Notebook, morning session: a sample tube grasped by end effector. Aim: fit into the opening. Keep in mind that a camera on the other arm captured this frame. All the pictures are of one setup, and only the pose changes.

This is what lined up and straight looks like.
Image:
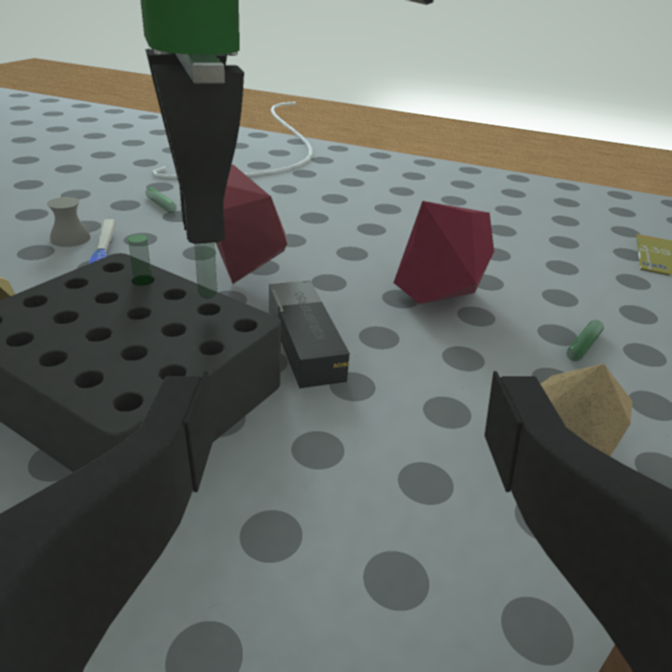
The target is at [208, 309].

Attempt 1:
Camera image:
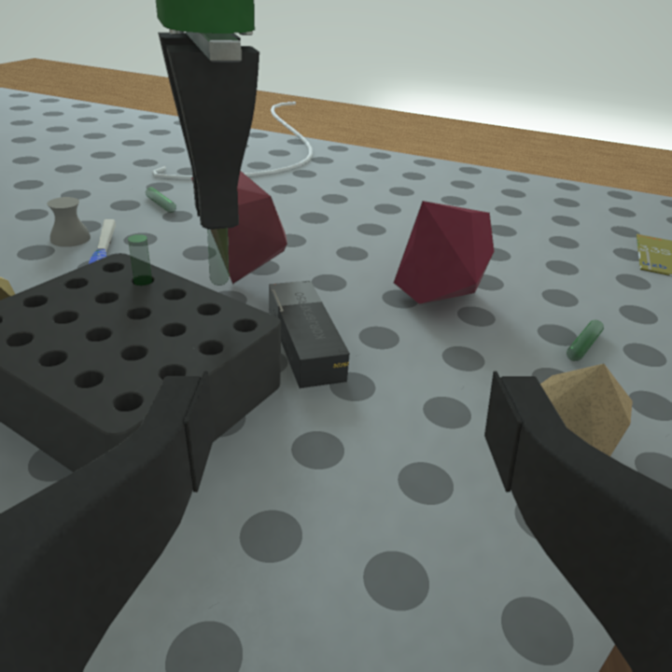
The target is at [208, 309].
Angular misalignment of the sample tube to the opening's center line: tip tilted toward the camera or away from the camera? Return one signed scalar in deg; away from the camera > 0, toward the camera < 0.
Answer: 0
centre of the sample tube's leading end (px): [219, 284]
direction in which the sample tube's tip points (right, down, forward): [-0.08, 0.83, 0.55]

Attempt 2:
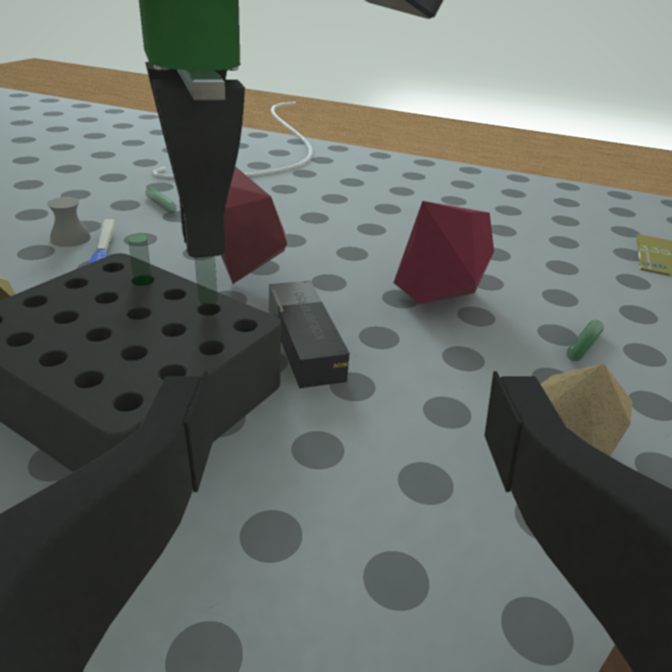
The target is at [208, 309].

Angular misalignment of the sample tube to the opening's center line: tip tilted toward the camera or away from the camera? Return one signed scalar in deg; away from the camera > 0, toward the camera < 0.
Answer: +7
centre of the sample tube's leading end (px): [208, 304]
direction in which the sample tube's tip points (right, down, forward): [-0.07, 0.76, 0.65]

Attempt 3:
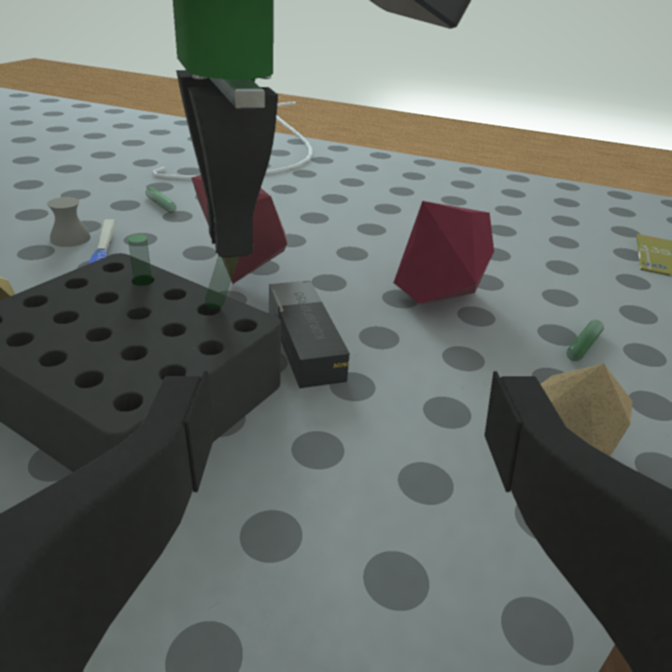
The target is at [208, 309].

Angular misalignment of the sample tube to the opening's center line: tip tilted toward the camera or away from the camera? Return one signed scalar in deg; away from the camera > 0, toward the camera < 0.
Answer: -3
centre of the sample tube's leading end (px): [212, 308]
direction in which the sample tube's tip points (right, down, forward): [-0.35, 0.84, 0.42]

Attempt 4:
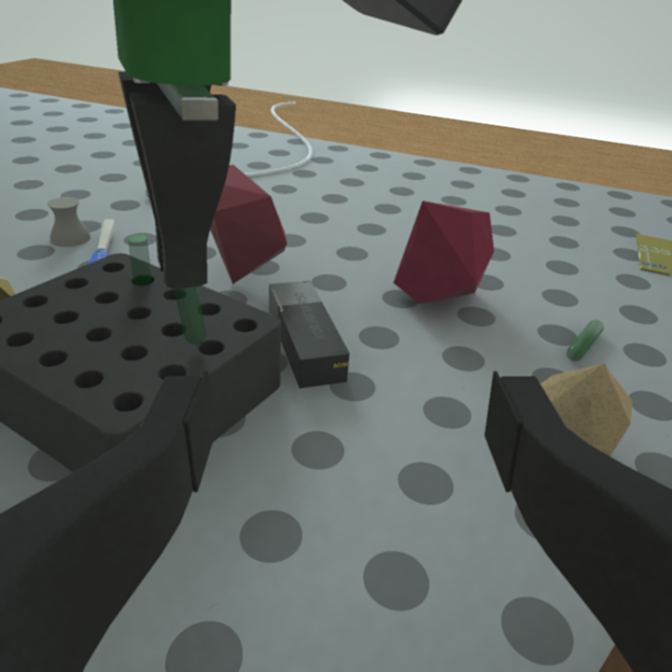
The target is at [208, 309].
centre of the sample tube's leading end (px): [197, 342]
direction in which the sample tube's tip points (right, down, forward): [0.04, 0.83, 0.56]
